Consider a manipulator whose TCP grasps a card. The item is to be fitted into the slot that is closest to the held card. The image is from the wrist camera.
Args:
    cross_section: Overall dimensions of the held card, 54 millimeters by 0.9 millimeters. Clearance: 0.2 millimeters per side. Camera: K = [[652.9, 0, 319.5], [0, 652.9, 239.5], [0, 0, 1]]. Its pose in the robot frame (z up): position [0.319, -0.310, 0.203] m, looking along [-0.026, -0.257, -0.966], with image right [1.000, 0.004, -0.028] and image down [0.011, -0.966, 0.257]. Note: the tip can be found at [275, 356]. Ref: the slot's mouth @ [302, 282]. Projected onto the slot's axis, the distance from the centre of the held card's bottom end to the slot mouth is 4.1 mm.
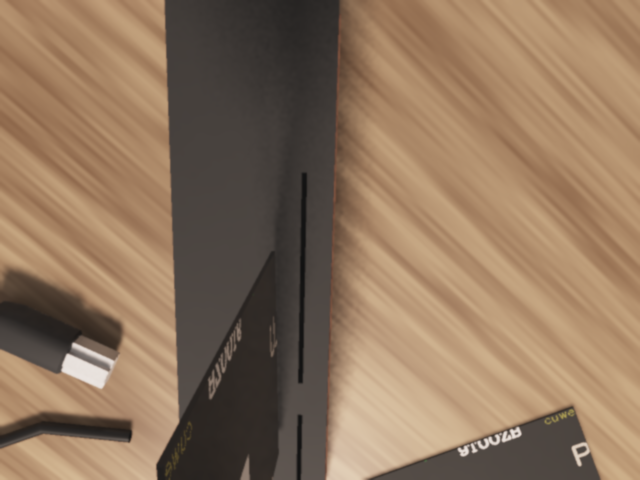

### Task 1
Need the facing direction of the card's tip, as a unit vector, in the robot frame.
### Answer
[0.05, 0.00, -1.00]

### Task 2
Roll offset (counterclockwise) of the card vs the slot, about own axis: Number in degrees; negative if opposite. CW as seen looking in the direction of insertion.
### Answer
1

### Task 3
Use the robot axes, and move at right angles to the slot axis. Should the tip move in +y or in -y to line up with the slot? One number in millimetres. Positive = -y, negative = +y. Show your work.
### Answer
Move right ≈ 3.0 mm, along [0.98, -0.19, 0.00]
Move away from the camera ≈ -18.7 mm, along [-0.19, -0.98, 0.00]
y: 3.0 × -0.19 + -18.7 × -0.98 = 17.8 mm
So: -17.8

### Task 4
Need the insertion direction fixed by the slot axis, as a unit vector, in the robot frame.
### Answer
[0.00, 0.00, -1.00]

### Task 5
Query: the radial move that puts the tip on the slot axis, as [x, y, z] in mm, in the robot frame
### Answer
[6.5, 17.8, 0.0]

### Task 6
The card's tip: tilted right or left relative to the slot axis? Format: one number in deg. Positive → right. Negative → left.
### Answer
3

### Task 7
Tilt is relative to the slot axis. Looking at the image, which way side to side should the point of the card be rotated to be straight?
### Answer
Left

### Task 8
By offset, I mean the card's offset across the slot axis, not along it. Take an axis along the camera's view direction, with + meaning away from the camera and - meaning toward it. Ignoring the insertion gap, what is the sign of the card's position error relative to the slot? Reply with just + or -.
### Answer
+

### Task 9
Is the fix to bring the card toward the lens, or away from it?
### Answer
Toward the lens, 18.7 mm.
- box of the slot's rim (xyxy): [298, 176, 307, 380]
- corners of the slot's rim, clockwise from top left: [301, 176], [307, 176], [303, 380], [298, 379]
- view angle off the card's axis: 26°
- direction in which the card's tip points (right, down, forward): [0.08, -0.26, 0.96]
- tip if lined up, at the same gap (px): [301, 288]
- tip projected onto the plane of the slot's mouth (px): [276, 349]
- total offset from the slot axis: 19.0 mm
